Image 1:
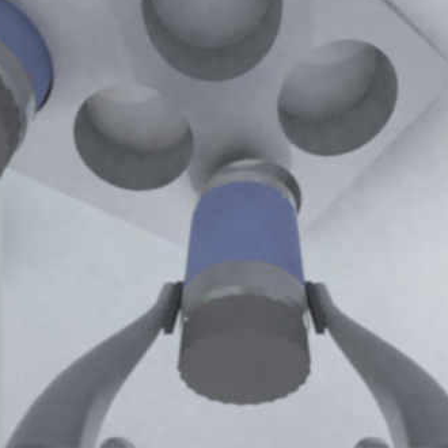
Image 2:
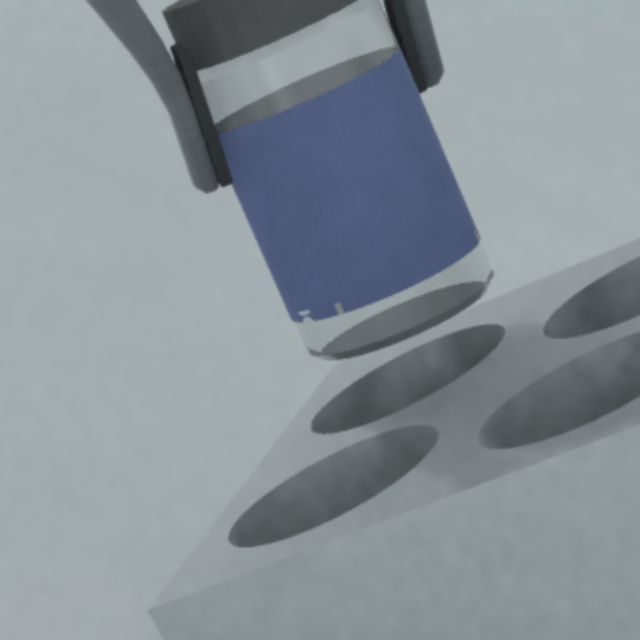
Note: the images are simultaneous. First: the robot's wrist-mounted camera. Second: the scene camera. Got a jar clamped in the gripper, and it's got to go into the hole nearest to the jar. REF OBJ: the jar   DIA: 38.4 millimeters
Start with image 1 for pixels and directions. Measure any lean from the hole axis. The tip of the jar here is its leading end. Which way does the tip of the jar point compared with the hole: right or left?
Right

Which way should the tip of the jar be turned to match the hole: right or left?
Left

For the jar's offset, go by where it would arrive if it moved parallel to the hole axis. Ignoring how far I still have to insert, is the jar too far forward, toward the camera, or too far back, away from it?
It's too far forward.

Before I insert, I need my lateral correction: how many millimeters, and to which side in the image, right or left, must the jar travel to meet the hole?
2.6 mm, right

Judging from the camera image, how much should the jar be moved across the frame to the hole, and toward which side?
2.6 mm toward the right
